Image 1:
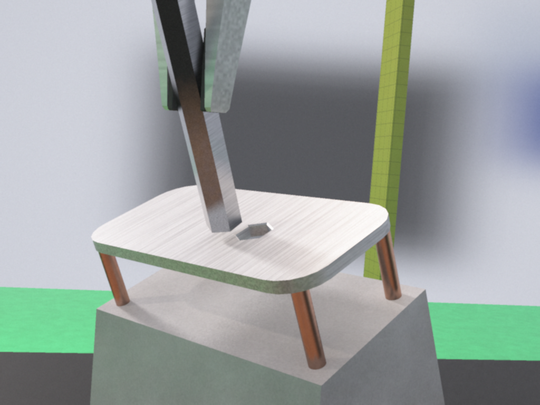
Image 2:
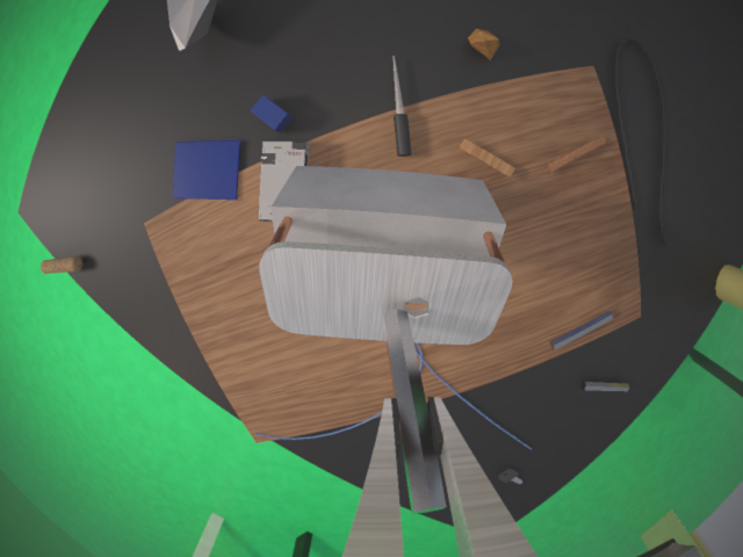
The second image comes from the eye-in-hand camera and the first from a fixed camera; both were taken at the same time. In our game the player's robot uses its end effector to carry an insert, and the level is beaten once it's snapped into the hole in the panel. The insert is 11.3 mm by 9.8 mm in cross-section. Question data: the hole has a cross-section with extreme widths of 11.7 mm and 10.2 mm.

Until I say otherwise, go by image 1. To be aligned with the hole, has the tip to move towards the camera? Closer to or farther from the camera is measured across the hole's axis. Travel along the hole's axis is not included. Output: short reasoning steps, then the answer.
Image 1: tip at (224,223), hole at (253,231)
Image 2: tip at (395,316), hole at (417,308)
Let g be the gap along the axis, d the offset away from image 1's camera, and s the offset to the right in image 1
s ≈ -7.9 mm
In image 1 it looks 4.5 mm out along the axis: 0.93 g + 0.38 d + 0.01 s = 4.5
In image 2 it looks 2.9 mm out along the axis: 0.71 g - 0.54 d - 0.44 s = 2.9
Solving: g = 2.9 mm, d = 4.9 mm
Answer: yes

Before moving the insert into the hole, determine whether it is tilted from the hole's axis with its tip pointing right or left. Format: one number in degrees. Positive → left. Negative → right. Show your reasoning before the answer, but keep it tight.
Tip at (224,223)
50 mm back along its center line: (188,68)
If it were straight, that would be at (180,62)
The difference has a component of 6.2 px right
At about 3.64 px/mm, that's 6.2 / 3.64 = 1.7 mm
Its rear end leans asin(1.7 / 50) = 2° that way, so its tip points left
Answer: +2

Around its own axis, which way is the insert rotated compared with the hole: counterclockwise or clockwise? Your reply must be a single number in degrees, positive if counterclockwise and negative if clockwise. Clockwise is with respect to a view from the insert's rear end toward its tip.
+3

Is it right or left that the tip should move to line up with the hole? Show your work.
Tip at (224,223), hole at (253,231)
Gap along the axis ≈ 3.0 mm
Pushed straight in, it lands at (226,232)
Its miss has a component of 26.1 px left
Scale that way ≈ 3.3 px/mm
Offset = 26.1 / 3.3 = 7.9 mm
Answer: right

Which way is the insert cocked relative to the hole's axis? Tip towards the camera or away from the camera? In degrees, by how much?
away, 10 degrees

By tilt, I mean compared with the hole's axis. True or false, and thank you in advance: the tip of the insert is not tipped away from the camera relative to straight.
False
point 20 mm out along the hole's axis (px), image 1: (237,169)
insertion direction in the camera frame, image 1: [0.22, 0.91, 0.35]
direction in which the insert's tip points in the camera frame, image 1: [0.16, 0.85, 0.50]
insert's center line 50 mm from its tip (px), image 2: (415,434)
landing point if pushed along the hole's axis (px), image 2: (395,311)

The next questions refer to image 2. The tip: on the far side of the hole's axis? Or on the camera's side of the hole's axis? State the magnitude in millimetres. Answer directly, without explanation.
far side, 1.6 mm

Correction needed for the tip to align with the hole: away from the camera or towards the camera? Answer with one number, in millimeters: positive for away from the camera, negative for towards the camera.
-1.6
